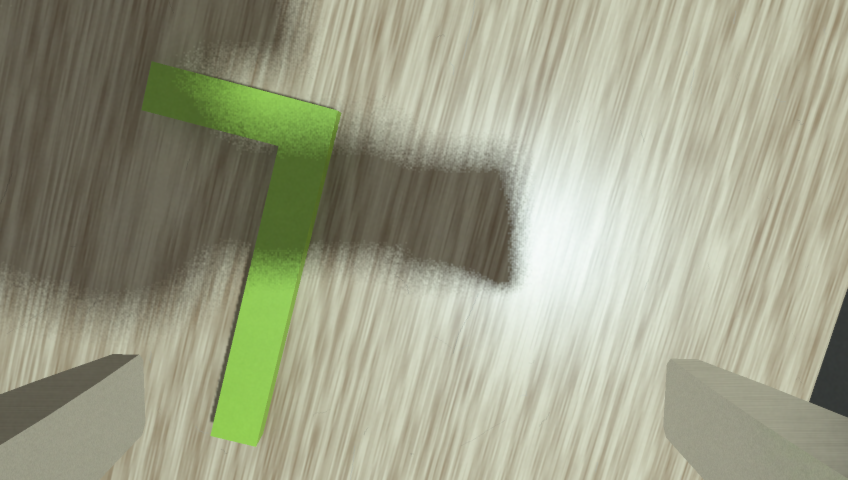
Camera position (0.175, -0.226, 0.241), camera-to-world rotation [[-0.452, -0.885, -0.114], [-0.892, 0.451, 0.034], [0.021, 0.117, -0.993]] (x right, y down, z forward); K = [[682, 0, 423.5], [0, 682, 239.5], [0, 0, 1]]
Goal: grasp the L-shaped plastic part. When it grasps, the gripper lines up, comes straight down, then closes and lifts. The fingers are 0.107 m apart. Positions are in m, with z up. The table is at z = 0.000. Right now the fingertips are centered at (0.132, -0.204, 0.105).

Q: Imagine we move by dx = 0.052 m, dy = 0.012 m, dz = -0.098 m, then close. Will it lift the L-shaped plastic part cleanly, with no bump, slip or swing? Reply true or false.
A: true

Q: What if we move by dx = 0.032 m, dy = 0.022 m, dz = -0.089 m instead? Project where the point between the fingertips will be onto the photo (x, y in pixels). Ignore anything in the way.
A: (304, 247)

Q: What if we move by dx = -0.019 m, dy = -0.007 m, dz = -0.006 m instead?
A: (476, 444)
